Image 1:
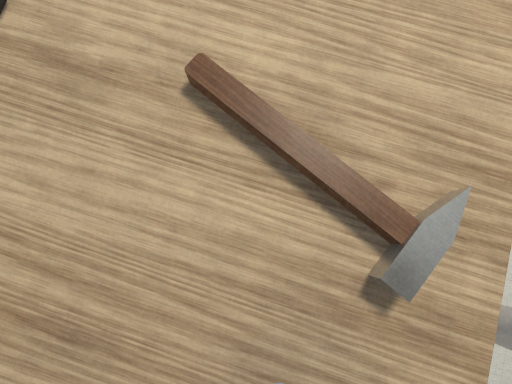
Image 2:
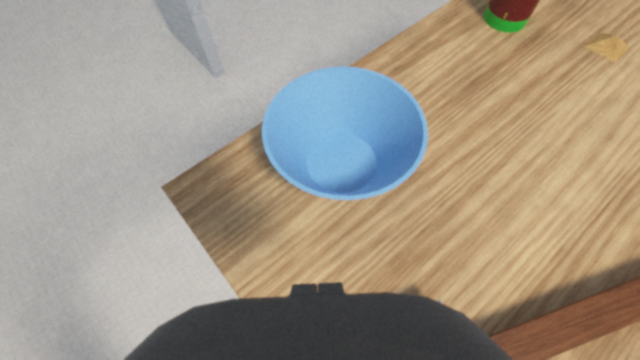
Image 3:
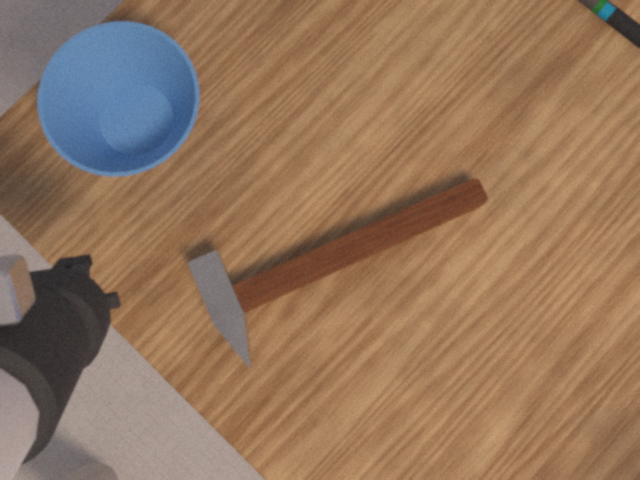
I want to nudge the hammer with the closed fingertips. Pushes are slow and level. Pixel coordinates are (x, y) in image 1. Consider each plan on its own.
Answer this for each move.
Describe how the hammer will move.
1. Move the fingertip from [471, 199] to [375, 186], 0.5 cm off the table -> It slides, and turns counterclockwise by about 50° (seen from above).
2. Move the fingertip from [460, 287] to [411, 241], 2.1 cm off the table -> It slides along with almost no turn.
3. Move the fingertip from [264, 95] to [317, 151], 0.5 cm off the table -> It slides along with almost no turn.
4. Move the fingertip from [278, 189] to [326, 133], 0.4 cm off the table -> It slides, and turns clockwise by about 25° (seen from above).
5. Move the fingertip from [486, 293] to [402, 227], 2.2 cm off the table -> It slides along with almost no turn.
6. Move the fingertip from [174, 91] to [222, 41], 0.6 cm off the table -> It slides, and turns clockwise by about 15° (seen from above).
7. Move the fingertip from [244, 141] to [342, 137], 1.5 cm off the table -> It slides, and turns clockwise by about 25° (seen from above).
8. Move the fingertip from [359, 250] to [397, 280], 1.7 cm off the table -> It slides, and turns counterclockwise by about 25° (seen from above).
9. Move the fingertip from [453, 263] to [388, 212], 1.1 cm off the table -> It slides, and turns counterclockwise by about 20° (seen from above).
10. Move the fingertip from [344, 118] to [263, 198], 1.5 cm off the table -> It slides, and turns counterclockwise by about 35° (seen from above).
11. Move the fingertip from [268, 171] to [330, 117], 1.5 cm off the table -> It slides, and turns clockwise by about 25° (seen from above).
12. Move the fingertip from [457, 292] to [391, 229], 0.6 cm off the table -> It slides along with almost no turn.
